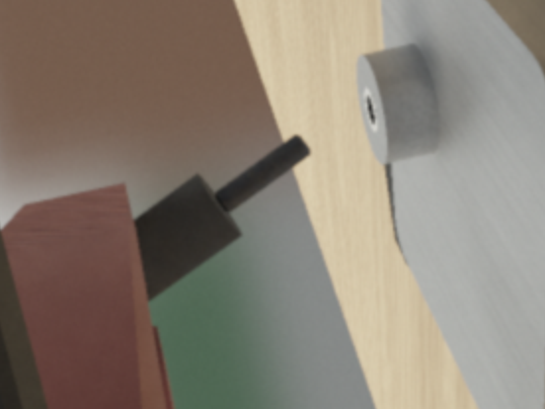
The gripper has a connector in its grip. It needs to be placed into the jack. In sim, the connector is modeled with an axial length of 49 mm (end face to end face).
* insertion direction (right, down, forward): [0.98, -0.21, -0.07]
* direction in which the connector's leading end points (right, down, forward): [0.79, -0.58, -0.18]

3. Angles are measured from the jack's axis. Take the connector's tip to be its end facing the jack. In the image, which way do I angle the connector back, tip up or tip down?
Tip down

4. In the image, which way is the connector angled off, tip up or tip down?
Tip up
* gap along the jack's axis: 10 mm
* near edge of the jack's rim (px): (374, 109)
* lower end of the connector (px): (305, 142)
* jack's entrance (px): (371, 109)
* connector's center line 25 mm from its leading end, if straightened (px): (121, 182)
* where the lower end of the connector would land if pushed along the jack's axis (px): (381, 126)

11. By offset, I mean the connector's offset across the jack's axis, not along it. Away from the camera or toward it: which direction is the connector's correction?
Away from the camera.

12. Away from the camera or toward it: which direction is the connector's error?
Toward the camera.

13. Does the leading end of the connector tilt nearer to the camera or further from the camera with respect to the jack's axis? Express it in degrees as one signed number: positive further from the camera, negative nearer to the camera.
-6

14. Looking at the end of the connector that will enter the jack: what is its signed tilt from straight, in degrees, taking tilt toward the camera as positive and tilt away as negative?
6°
